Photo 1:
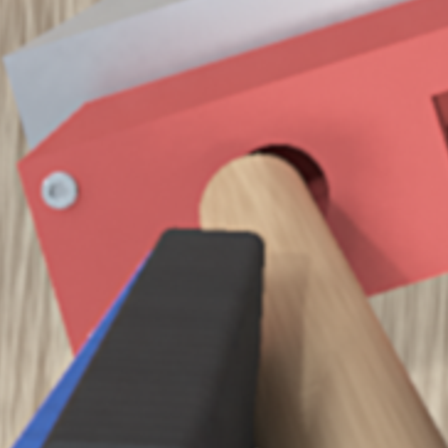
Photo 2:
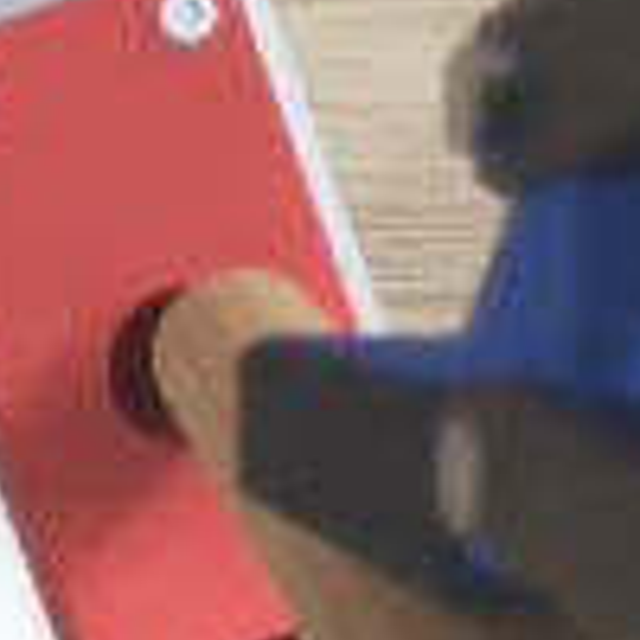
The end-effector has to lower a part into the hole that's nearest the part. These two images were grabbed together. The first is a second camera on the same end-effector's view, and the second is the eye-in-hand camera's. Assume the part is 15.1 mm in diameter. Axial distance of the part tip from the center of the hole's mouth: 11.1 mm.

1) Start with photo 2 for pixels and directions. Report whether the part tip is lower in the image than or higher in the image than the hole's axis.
higher
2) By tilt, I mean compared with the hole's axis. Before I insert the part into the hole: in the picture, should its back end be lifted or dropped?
Lifted
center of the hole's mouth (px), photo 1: (278, 195)
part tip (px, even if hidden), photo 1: (253, 206)
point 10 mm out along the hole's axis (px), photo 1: (271, 218)
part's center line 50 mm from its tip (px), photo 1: (320, 378)
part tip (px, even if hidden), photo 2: (237, 347)
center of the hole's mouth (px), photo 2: (191, 368)
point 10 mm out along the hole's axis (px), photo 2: (214, 375)
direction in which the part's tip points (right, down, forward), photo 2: [-0.02, -0.26, 0.97]
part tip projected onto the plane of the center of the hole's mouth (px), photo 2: (210, 340)
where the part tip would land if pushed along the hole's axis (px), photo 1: (261, 182)
